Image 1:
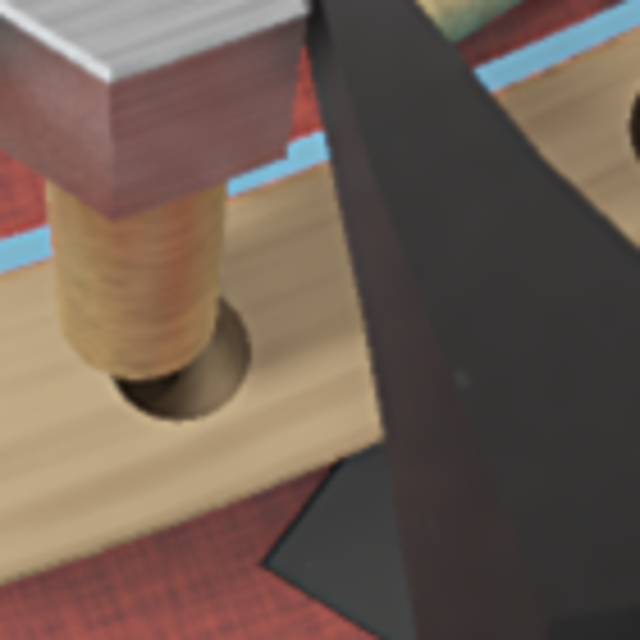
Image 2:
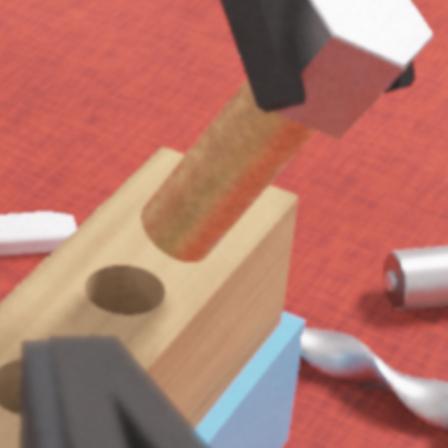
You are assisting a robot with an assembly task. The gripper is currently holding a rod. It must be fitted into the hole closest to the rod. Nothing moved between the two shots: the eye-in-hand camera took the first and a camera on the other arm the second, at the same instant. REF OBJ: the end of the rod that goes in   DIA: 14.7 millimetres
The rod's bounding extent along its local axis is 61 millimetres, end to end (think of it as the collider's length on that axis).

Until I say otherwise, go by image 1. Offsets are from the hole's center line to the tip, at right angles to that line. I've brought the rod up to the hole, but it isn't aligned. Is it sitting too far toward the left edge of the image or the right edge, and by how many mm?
The left edge, 7.5 mm
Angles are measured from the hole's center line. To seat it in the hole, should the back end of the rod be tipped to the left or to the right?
right
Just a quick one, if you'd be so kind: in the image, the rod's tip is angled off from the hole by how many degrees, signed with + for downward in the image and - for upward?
+24°
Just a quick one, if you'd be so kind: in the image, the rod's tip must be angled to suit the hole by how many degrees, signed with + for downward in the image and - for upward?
-24°
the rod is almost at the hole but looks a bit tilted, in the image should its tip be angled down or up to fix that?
its tip should be angled up.
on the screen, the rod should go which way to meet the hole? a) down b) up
a
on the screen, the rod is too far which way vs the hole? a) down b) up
b
